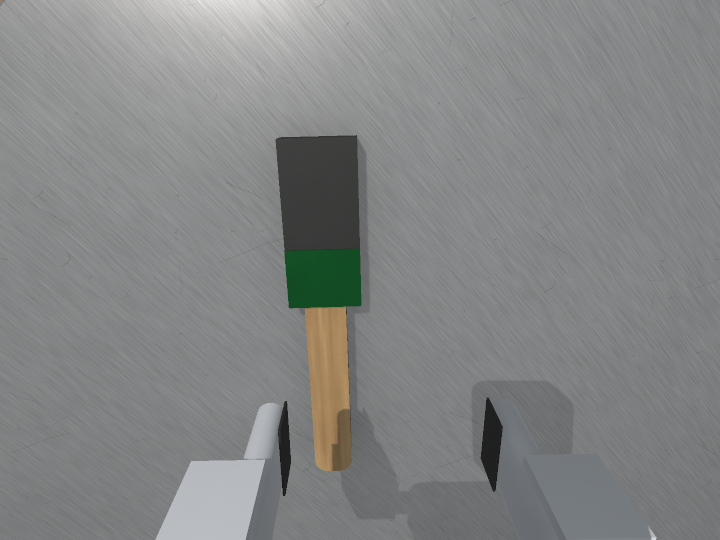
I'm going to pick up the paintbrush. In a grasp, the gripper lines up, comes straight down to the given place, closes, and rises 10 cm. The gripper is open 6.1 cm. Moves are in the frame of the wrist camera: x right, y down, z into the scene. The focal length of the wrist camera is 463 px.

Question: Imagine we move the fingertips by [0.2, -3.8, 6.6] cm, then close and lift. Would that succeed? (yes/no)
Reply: no

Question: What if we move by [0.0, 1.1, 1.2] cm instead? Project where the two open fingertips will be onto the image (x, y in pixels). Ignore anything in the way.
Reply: [294, 450] and [473, 447]

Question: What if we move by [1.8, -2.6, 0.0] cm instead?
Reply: [345, 348] and [539, 345]

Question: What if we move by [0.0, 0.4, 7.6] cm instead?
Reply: [313, 384] and [441, 382]

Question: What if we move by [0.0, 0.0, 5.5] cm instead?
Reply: [308, 387] and [449, 385]
